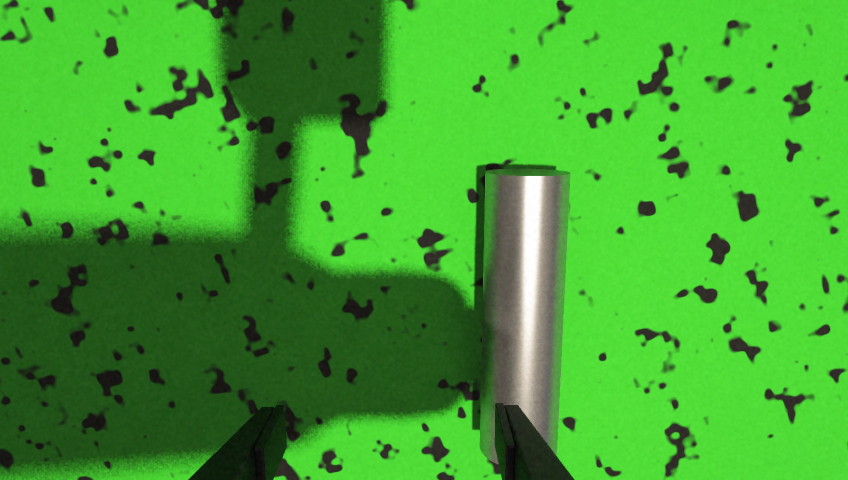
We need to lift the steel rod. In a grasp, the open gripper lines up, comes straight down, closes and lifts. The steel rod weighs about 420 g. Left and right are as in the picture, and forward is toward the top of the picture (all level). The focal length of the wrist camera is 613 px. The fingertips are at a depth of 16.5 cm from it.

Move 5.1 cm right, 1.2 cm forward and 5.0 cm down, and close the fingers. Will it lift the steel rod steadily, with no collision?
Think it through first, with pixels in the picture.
Open fingertips: (464, 322) and (627, 321)
Their height above the table: 0.8 cm
Way in: clear.
The fingers overlap it by 1.9 cm from their tips.
Width at the pads: 2.6 cm
Once gripped, the pads press on it head-on.
Weight: about 420 g
Center of mass: (522, 316), 0.4 cm horizontally from the middle of where it's gripped
The pads can hold that.
Answer: Yes.

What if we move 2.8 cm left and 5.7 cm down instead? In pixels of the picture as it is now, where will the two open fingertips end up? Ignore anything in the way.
(244, 346) and (400, 345)
